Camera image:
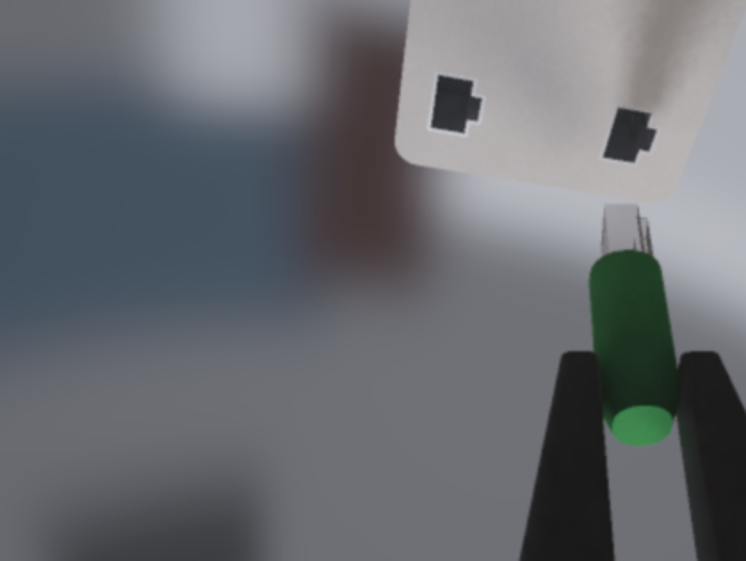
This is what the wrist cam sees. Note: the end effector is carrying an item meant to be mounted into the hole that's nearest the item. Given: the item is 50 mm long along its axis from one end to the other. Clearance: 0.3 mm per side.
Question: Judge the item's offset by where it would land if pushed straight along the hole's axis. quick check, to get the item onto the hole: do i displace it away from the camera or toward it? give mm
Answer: toward the camera, 9.5 mm
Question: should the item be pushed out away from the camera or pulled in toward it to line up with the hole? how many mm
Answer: pulled in toward the camera, 9.5 mm
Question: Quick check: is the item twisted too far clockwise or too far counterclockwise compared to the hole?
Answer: counterclockwise
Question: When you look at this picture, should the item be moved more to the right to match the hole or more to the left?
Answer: right
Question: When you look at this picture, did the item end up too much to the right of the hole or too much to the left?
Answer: left
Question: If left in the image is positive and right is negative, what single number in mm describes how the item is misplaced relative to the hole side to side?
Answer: +4.1 mm
